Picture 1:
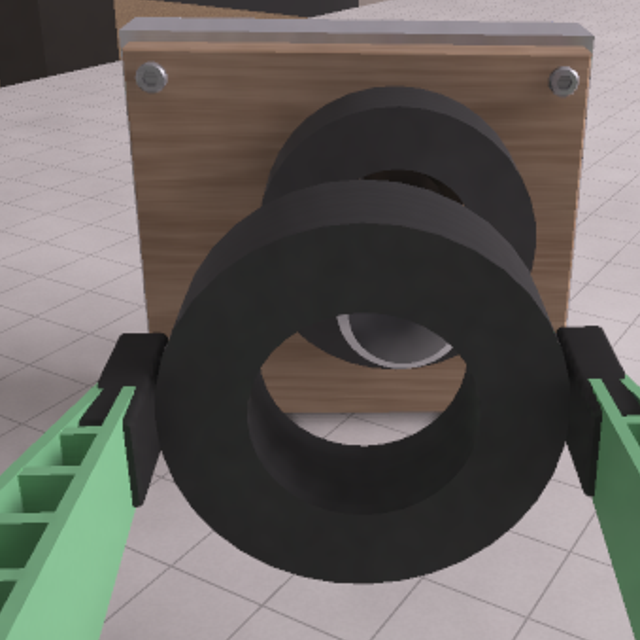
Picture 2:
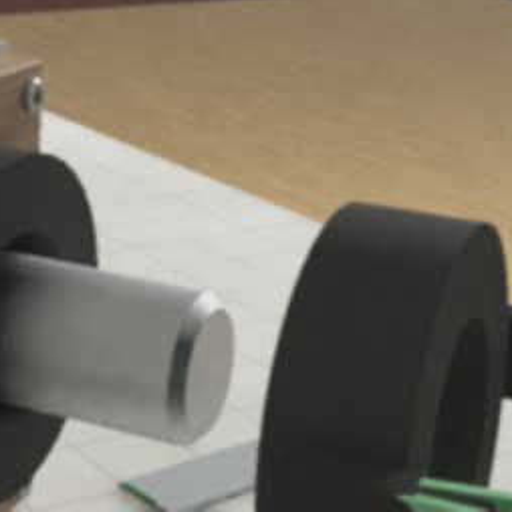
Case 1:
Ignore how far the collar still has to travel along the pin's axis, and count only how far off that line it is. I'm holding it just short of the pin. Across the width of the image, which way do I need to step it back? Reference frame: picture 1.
To the right.

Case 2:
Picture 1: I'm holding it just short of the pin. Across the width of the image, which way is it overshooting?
To the left.

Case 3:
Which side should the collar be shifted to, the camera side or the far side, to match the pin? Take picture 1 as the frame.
The far side, 3 mm.

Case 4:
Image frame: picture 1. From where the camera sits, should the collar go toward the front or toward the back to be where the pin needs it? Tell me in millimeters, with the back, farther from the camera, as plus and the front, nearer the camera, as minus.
+3 mm

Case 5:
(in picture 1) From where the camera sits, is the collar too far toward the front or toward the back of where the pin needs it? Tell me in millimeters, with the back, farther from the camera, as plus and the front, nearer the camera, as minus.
-3 mm
